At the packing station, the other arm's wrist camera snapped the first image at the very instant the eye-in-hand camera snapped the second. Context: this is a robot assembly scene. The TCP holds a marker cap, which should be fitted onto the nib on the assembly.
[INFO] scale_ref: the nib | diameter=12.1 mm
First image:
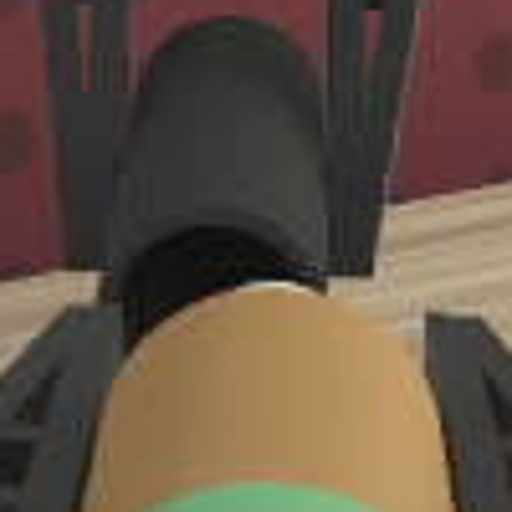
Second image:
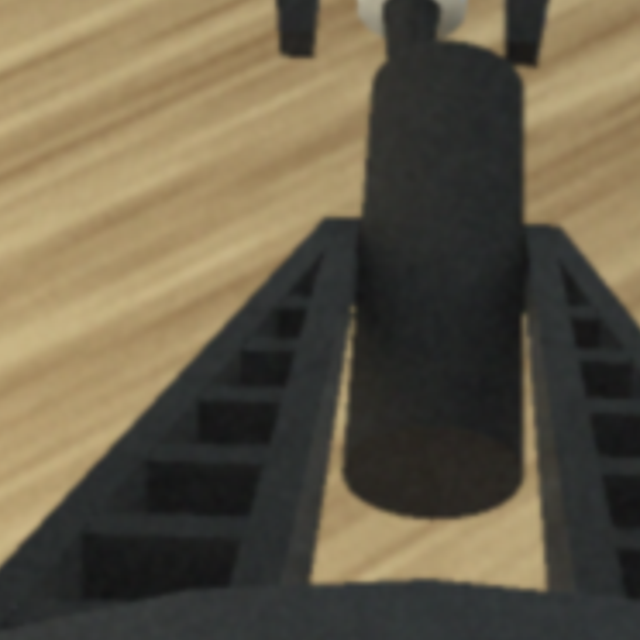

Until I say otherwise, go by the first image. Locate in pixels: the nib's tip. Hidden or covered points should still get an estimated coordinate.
[274, 321]
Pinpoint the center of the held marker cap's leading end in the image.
[211, 316]
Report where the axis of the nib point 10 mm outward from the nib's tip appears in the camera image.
[275, 277]
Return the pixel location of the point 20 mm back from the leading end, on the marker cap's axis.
[221, 207]
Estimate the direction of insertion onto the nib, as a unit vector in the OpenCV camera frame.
[0.02, 0.28, -0.96]
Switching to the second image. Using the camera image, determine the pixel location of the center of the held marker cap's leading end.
[448, 91]
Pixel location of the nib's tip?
[407, 83]
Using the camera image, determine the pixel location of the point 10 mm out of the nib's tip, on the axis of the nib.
[402, 167]
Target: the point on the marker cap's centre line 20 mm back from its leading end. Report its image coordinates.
[441, 254]
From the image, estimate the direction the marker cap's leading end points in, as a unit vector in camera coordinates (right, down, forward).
[0.00, -0.77, 0.64]
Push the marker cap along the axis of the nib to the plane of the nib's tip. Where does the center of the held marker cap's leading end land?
[448, 85]
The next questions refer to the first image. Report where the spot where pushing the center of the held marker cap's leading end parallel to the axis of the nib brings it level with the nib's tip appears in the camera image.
[211, 320]
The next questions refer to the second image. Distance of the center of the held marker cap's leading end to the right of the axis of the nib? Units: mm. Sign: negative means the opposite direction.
4.0
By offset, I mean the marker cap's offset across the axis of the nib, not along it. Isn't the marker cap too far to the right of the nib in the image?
Yes
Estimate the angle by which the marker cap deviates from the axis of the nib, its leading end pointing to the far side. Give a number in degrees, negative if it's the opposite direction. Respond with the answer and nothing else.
5.4
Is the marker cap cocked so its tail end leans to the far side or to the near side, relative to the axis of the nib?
near side
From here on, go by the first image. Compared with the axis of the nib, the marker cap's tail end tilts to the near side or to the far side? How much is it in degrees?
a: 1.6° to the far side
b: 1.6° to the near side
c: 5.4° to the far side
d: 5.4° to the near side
d
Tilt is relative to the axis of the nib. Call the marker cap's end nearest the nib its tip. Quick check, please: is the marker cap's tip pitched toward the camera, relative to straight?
No
